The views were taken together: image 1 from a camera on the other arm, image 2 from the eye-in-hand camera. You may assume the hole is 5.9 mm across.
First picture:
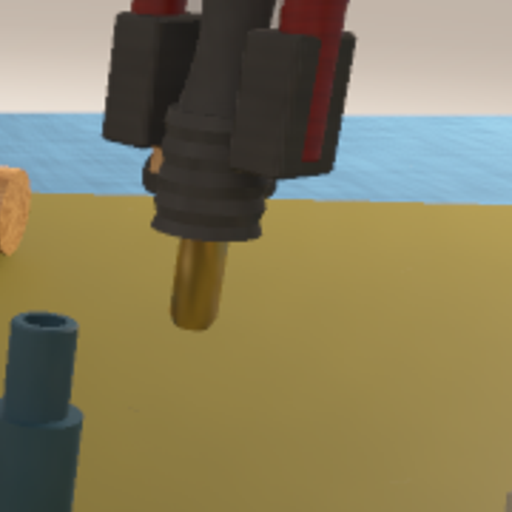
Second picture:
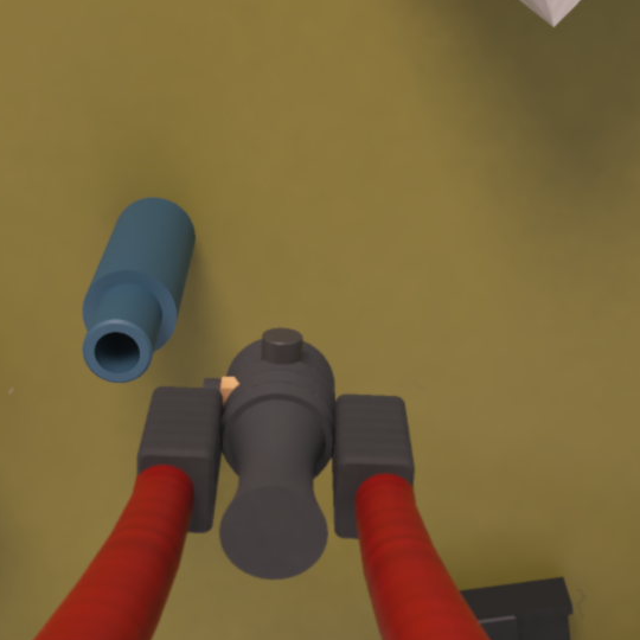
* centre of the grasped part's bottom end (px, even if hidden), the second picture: (282, 344)
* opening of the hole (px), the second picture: (117, 352)
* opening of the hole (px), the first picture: (44, 320)
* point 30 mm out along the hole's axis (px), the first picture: (68, 99)
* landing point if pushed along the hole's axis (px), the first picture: (186, 362)
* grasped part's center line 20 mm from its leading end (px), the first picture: (214, 166)
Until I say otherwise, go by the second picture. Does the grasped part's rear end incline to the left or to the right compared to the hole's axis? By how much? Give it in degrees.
0°
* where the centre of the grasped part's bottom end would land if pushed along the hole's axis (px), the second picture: (282, 329)
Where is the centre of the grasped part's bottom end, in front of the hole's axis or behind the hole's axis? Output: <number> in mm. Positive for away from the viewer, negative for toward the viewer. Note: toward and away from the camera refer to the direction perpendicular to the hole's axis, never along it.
-7
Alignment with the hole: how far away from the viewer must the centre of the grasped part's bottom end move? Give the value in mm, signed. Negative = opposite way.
+7
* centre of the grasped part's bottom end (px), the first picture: (191, 325)
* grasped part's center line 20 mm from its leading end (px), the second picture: (278, 415)
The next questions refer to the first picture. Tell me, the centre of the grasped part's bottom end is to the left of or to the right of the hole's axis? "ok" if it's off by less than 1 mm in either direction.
right
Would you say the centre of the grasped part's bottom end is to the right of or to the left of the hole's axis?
right
